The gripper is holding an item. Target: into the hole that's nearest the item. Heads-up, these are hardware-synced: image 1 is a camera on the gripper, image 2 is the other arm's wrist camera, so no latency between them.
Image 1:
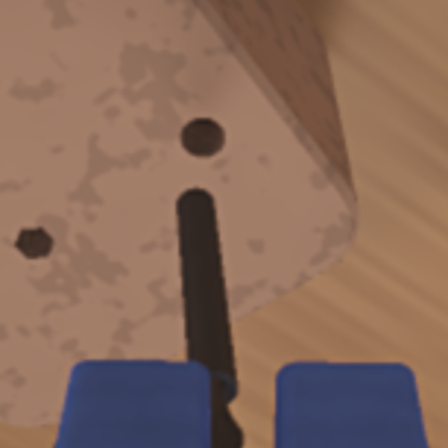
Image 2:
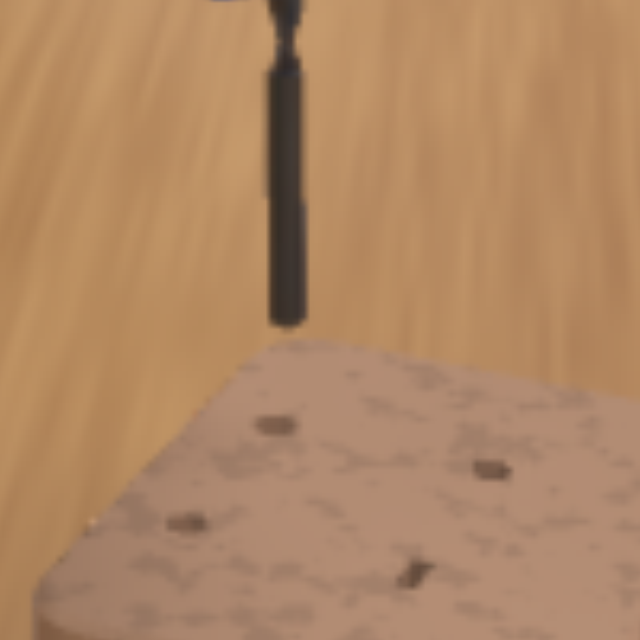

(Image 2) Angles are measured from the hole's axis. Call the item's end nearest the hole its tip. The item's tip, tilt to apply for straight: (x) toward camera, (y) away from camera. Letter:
y
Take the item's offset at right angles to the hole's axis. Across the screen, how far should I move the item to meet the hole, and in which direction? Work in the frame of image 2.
0.7 mm to the left
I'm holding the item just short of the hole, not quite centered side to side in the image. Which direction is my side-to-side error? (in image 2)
Rightward.
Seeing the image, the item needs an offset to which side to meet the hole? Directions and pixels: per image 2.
The left
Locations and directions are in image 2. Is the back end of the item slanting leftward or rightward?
It slants leftward.
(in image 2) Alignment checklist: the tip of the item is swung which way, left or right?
right
